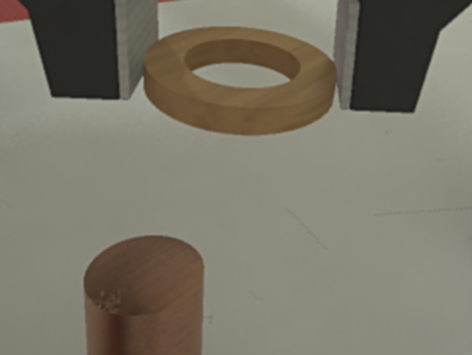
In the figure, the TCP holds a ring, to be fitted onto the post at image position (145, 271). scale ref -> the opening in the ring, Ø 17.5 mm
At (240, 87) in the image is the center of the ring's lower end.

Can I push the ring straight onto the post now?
Not yet. Swing the ring's tail end 2 degrees left and 3 degrees away from the camera, pivoting on its leading end. Move the ring 13 mm left and 13 mm towards the camera. Then guide it straight on.
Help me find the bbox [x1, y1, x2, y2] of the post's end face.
[83, 235, 204, 315]
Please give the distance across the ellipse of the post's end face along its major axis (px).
122 px
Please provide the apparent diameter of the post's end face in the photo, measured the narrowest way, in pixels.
78 px
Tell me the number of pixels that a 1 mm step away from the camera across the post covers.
5.0
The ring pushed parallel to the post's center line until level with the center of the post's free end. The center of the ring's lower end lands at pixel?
(235, 210)
